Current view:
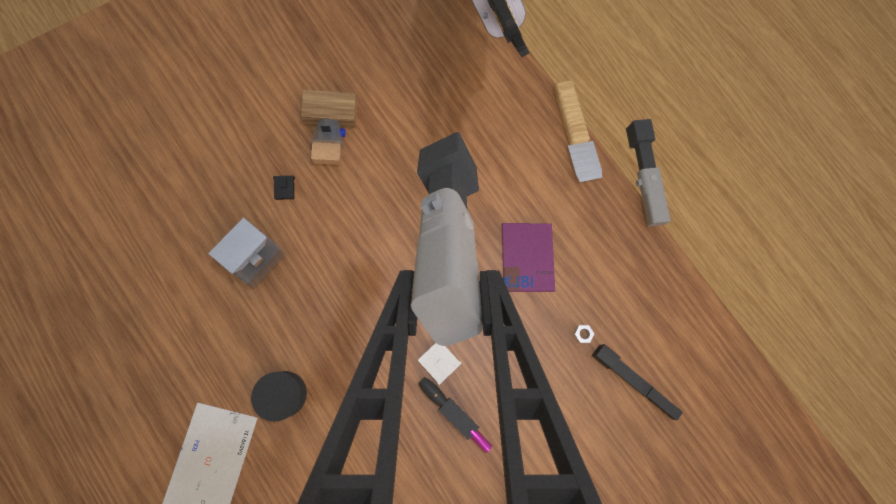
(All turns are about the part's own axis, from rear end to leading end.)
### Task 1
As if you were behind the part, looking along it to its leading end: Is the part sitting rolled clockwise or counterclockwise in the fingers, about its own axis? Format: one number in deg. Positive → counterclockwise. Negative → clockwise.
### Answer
26
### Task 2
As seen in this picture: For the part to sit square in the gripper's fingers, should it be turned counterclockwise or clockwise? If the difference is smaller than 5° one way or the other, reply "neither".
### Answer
clockwise
